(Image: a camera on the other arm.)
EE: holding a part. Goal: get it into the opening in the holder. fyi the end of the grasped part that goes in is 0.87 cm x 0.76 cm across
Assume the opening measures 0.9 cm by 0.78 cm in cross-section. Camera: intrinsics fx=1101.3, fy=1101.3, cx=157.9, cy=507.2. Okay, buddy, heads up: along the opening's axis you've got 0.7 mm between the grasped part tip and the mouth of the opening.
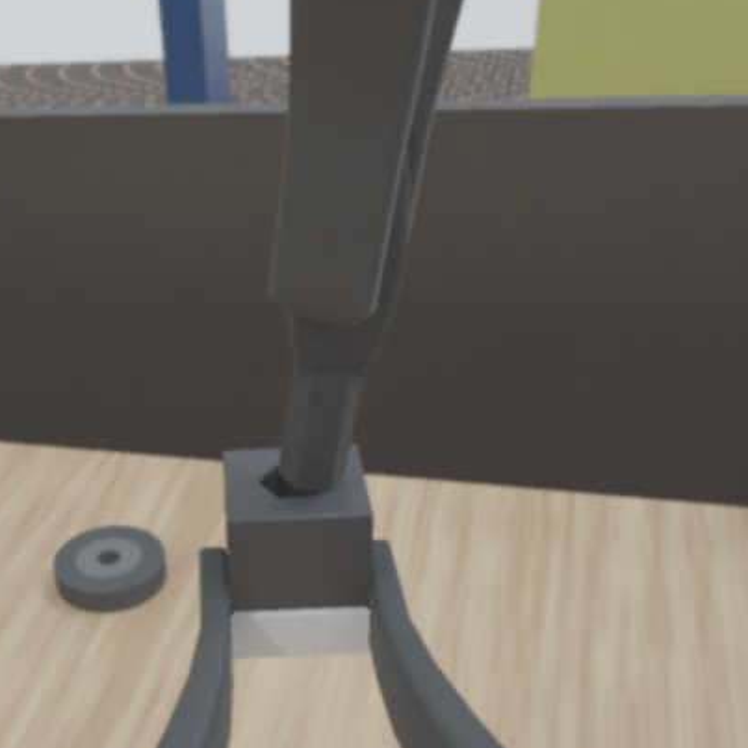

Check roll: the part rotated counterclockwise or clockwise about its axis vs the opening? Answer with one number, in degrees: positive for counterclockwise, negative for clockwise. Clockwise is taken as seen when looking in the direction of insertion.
-2
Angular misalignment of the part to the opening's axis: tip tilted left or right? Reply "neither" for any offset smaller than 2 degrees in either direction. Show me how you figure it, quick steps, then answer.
Tip at (310, 474)
20 mm back along its center line: (333, 338)
If it were straight, that would be at (311, 334)
The difference has a component of 21.2 px right
At about 8.4 px/mm, that's 21.2 / 8.4 = 2.5 mm
Its tail end leans asin(2.5 / 20) = 7° that way, so its tip points left
Final answer: Left
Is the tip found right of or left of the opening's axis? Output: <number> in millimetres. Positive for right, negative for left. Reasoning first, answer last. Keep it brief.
Tip at (310, 474), opening at (294, 479)
Gap along the axis ≈ 0.7 mm
Pushed straight in, it lands at (310, 479)
Its miss has a component of 16.6 px right
Scale that way ≈ 7.69 px/mm
Offset = 16.6 / 7.69 = 2.2 mm
Final answer: 2.2
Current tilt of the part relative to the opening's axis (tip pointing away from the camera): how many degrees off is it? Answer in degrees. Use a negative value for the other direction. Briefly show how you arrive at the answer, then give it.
If it were straight, the part would be seen about 58° from end-on
It's seen about 56° from end-on
Its tail end leans 58 - 56 = 2° toward the camera, so its tip points away from the camera
Final answer: 2
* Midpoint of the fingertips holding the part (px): (336, 292)
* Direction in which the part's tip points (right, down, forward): [-0.05, 0.80, 0.60]
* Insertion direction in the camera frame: [0.07, 0.83, 0.55]
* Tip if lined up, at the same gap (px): (294, 475)
